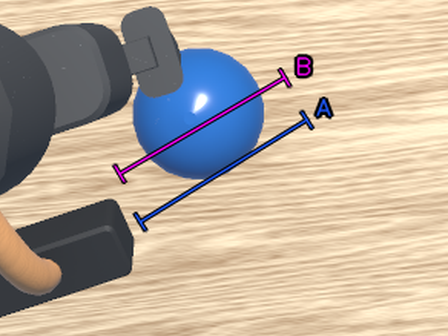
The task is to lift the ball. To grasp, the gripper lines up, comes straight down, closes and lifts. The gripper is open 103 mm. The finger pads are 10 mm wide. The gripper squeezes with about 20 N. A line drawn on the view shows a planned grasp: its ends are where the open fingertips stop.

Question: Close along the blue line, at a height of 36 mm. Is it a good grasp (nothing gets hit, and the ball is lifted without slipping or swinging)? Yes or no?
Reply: No
